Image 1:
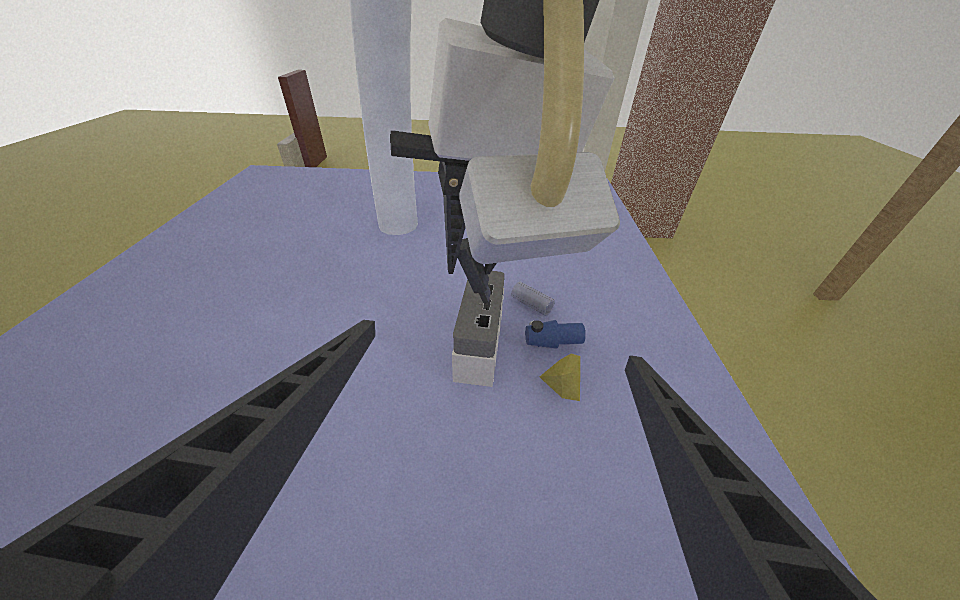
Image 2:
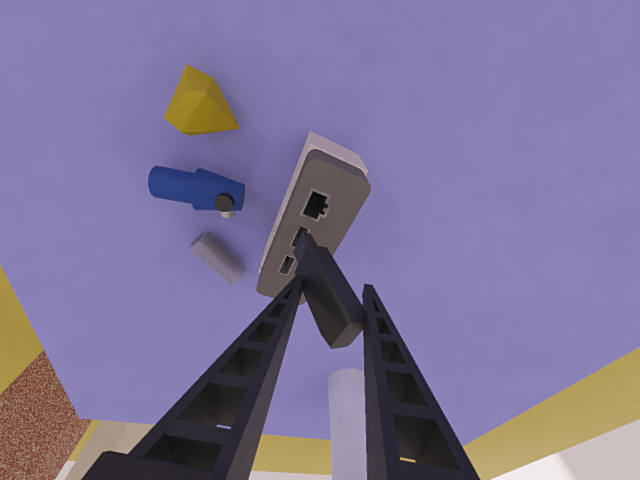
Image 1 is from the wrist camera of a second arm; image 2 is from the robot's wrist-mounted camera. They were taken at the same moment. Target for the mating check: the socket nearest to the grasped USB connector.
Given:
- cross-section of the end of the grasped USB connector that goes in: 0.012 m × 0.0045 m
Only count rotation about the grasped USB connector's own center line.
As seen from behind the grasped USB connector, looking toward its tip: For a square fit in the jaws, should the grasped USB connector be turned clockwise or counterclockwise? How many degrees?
25° counterclockwise

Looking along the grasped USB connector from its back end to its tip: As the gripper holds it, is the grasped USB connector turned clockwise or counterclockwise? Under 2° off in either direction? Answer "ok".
clockwise

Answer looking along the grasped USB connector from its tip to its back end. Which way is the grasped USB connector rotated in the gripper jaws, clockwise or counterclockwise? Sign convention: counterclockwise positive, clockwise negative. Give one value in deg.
25
